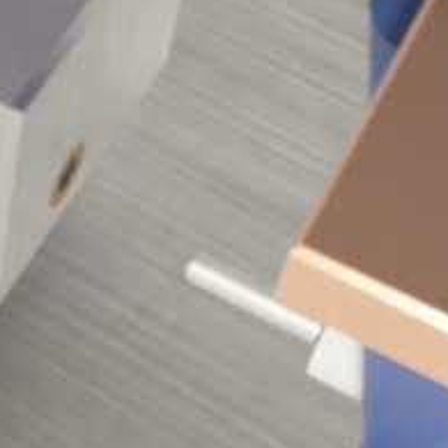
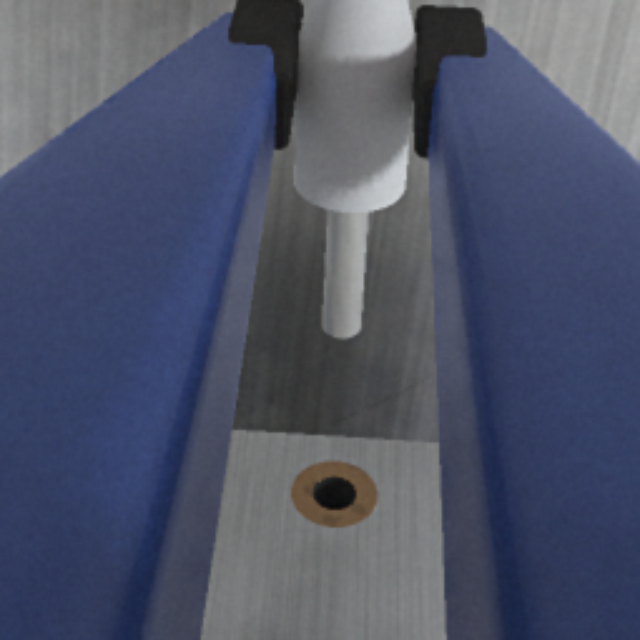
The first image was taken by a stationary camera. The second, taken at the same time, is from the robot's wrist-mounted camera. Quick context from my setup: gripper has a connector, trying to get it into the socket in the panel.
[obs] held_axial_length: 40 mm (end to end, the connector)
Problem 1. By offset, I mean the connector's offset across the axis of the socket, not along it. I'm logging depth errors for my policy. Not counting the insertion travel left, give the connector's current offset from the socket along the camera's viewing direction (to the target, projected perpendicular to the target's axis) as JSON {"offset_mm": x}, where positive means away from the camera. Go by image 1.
{"offset_mm": 4}
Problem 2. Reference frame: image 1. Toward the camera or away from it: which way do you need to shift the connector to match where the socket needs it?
Toward
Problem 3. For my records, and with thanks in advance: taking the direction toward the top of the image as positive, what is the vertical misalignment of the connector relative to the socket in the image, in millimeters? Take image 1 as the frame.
-3 mm
